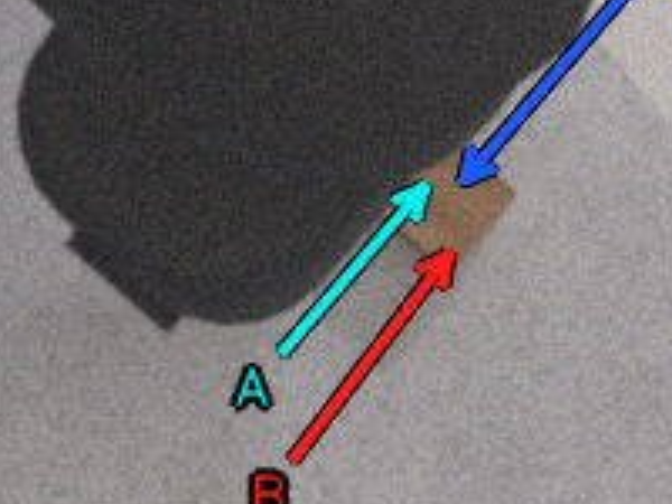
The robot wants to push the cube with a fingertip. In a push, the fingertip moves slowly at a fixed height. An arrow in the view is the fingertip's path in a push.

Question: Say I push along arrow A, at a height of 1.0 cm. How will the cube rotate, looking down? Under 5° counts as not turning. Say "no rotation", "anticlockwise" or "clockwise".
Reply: clockwise
